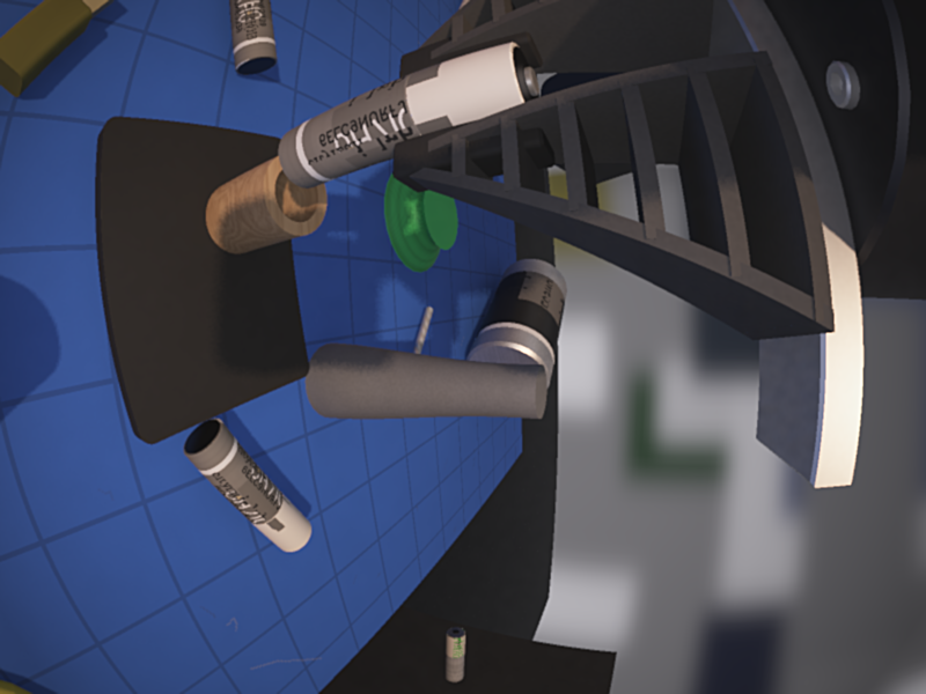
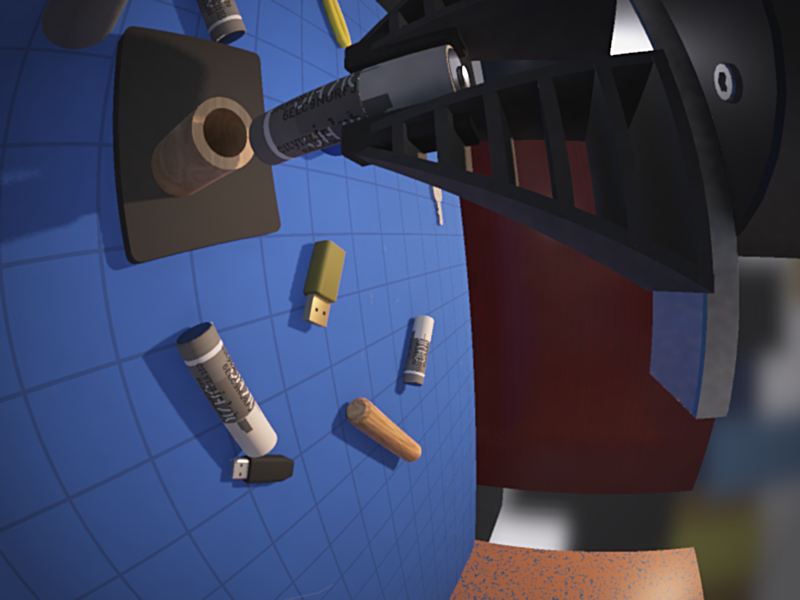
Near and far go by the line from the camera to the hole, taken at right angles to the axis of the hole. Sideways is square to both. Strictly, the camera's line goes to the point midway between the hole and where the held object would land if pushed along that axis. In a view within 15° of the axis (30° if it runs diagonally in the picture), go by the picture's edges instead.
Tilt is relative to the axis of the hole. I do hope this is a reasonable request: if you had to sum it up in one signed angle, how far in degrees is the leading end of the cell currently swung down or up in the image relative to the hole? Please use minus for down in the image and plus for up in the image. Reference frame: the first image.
-2°
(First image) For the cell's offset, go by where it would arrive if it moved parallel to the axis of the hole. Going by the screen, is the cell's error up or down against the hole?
The error is up on the screen.
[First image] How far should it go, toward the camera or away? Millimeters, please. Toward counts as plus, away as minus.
-4 mm
